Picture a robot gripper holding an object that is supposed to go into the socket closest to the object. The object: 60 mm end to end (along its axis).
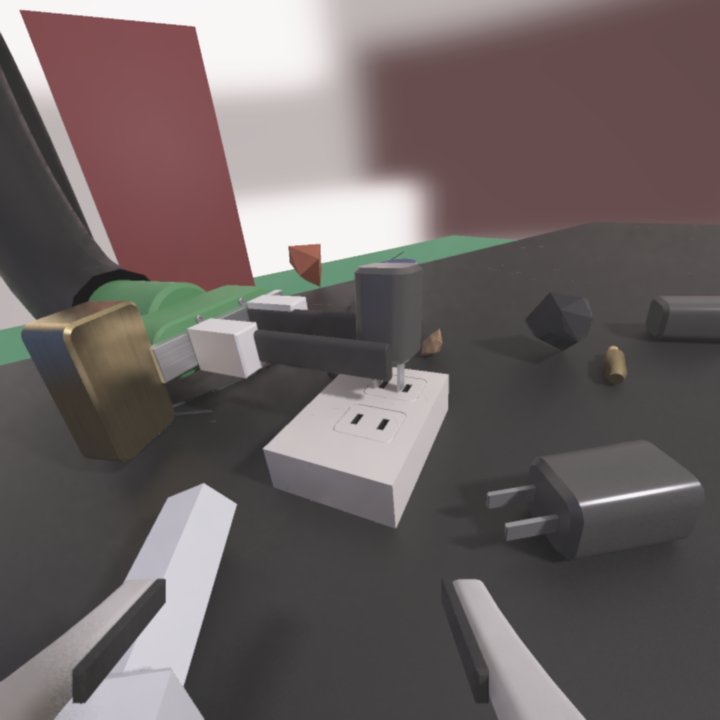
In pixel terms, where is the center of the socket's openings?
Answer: [395, 386]
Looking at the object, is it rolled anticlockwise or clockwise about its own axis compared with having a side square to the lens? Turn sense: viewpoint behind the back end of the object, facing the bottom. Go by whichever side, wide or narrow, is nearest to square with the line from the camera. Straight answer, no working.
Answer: clockwise
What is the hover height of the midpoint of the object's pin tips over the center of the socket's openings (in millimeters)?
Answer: 1 mm
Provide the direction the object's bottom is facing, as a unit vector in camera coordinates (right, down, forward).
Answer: [0.03, 0.94, 0.35]
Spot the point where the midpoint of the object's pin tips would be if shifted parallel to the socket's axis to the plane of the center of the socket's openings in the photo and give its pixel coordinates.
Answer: [389, 388]
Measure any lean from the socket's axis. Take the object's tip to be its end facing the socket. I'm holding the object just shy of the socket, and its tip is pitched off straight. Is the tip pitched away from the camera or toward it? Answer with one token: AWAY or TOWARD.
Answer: TOWARD
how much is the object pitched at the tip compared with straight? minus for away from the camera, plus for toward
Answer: +6°
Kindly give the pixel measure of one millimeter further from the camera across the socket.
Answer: 1.0
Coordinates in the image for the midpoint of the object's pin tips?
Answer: [389, 387]
